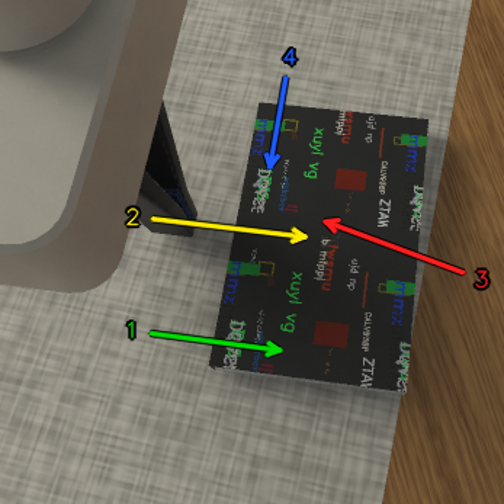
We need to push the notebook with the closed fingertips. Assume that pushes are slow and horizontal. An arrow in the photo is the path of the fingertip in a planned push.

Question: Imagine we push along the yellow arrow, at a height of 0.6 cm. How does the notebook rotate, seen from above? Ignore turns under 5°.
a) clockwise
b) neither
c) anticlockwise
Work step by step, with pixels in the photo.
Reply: The push goes from [153, 219] to [304, 236].
In the photo, it goes mostly right.
The center of mass is at [326, 238].
The push's line passes through the center of mass.
Pushing right, through the center of mass, slides it with almost no turn.
Answer: b
